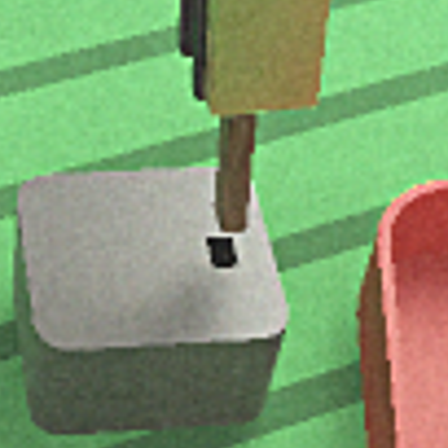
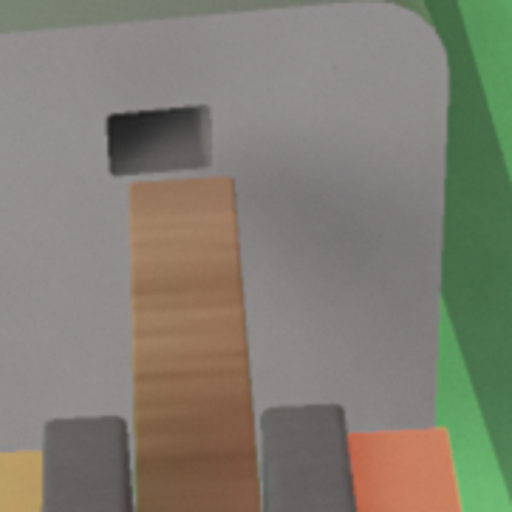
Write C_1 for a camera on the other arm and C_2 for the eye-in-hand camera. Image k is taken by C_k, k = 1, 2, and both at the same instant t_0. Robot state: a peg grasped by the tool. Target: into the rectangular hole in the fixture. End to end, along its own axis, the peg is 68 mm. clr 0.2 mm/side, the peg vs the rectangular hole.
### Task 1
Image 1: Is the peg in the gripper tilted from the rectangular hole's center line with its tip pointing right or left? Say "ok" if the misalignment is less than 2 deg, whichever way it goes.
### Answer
Right

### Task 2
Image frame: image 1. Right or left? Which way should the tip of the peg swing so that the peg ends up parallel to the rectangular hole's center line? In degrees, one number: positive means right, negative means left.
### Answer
-5

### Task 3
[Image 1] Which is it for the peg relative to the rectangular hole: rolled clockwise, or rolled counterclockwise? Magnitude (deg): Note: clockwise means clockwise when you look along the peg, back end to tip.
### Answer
1 deg counterclockwise

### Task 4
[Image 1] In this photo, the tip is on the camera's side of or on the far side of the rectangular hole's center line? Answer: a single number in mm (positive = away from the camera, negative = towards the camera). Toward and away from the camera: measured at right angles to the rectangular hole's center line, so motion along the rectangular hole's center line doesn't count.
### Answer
-0.6

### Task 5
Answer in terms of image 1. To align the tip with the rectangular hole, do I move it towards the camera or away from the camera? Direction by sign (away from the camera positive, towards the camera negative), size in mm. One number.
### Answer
+0.6

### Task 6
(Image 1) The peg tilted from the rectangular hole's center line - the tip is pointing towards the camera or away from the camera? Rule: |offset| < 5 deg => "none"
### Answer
none

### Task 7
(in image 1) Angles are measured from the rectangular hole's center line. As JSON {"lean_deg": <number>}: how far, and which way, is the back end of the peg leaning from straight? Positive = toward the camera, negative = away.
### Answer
{"lean_deg": -3}
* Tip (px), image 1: (230, 219)
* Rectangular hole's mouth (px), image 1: (222, 251)
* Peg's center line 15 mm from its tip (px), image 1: (234, 165)
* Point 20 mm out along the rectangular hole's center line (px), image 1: (235, 187)
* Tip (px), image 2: (182, 208)
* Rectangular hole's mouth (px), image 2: (159, 141)
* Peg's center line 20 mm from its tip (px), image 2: (190, 365)
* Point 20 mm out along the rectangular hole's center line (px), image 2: (187, 268)
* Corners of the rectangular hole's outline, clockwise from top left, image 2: (105, 114), (210, 104), (213, 167), (109, 177)
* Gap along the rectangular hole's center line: 11.1 mm
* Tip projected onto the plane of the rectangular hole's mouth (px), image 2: (167, 140)
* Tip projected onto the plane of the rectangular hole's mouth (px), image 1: (223, 254)
